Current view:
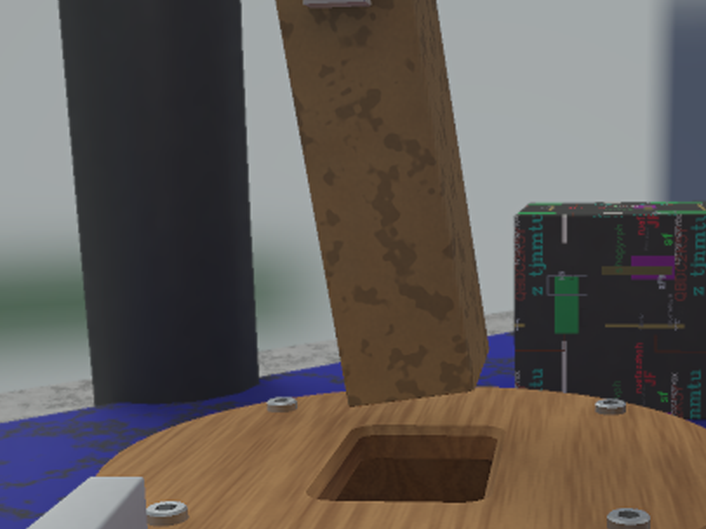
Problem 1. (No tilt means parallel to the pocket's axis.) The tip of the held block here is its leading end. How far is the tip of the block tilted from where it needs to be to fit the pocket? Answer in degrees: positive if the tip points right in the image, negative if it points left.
+8°
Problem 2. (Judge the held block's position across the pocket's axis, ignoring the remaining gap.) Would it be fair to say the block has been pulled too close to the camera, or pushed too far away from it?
pushed
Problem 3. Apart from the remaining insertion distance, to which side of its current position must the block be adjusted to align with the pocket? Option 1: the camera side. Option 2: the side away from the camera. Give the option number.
1
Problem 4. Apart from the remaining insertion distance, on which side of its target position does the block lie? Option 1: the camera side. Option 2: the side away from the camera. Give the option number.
2
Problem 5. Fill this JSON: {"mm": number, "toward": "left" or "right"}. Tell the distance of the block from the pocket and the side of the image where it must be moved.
{"mm": 2.1, "toward": "left"}
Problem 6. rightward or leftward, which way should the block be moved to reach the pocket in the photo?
leftward
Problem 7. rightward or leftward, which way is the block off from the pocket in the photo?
rightward
